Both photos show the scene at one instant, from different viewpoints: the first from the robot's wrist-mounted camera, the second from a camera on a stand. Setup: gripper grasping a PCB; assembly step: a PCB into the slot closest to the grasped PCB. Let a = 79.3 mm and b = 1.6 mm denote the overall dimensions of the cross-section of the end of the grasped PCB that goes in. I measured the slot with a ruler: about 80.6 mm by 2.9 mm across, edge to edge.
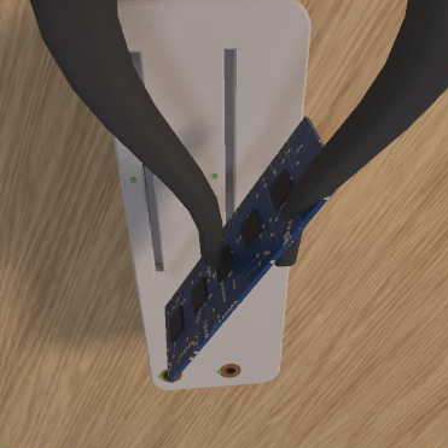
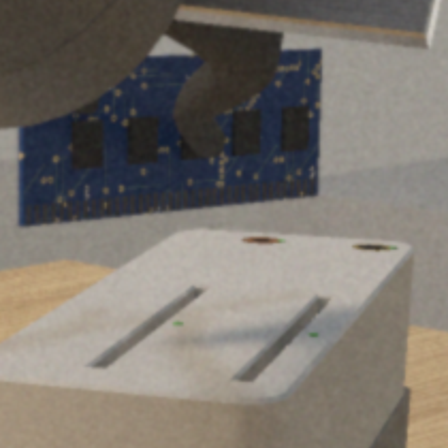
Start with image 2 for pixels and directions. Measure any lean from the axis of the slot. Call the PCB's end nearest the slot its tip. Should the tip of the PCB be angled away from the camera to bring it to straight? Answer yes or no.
yes
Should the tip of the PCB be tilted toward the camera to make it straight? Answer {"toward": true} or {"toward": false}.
{"toward": false}
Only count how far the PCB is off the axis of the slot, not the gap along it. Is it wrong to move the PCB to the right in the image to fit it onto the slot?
Yes
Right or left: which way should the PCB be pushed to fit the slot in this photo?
It should be pushed to the left.
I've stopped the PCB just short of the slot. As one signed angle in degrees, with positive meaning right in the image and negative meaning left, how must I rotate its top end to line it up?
2°
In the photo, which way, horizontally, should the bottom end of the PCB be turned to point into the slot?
Left
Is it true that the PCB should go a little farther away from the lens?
No
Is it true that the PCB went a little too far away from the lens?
Yes
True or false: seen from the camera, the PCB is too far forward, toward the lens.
False
